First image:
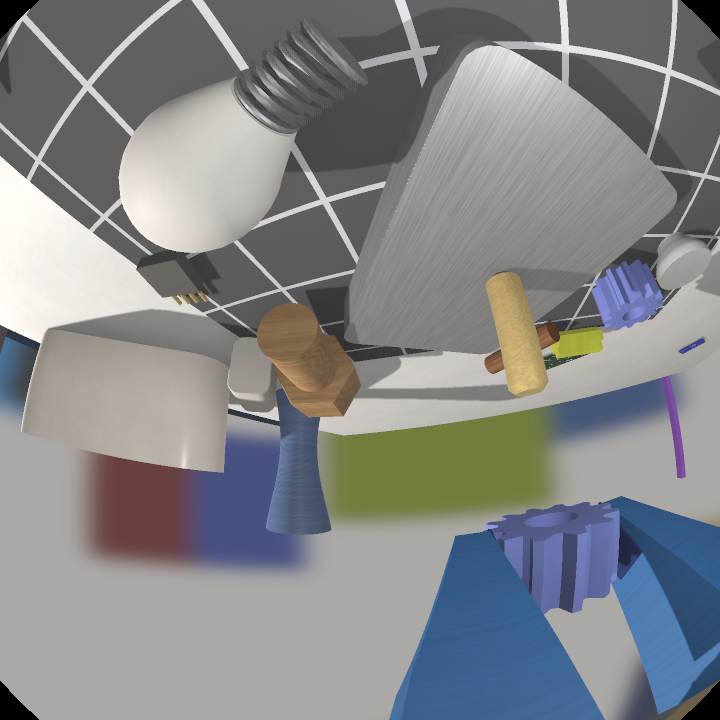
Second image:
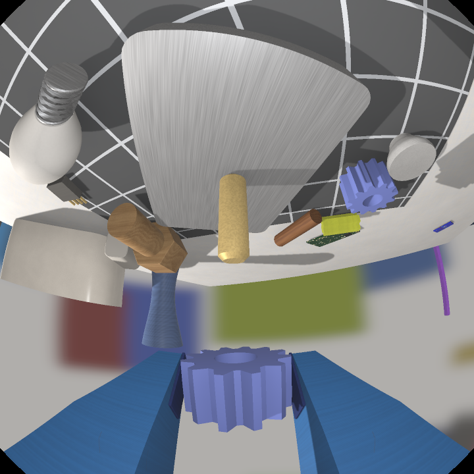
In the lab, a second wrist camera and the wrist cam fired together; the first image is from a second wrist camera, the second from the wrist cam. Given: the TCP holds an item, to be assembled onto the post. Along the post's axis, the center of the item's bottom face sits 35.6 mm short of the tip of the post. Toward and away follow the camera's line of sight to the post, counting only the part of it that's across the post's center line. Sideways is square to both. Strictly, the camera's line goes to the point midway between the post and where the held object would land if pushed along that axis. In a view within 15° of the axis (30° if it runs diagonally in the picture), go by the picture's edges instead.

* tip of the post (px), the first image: (529, 392)
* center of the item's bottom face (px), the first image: (551, 519)
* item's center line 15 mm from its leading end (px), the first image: (550, 570)
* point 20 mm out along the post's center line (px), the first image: (539, 462)
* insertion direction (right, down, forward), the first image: [-0.02, -0.93, 0.38]
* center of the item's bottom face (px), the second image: (235, 357)
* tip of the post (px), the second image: (233, 261)
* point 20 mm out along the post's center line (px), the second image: (234, 313)
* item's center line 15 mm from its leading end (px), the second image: (237, 395)
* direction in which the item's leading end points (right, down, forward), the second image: [-0.05, -0.94, 0.34]
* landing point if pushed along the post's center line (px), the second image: (234, 258)
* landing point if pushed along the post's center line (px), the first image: (537, 388)
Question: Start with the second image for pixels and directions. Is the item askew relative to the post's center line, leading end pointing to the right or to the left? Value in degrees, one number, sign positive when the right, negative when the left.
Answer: -2
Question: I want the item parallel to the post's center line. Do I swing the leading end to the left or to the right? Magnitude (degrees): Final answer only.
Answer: right, 2 degrees
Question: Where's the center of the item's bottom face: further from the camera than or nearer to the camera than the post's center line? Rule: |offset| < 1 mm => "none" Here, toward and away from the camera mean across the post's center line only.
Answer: nearer
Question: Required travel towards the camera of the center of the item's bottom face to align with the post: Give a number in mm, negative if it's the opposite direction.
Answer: -4
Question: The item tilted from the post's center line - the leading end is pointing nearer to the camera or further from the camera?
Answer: nearer
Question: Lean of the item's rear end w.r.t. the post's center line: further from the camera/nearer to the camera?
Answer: further
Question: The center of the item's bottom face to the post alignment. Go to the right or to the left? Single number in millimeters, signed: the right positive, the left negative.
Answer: 0
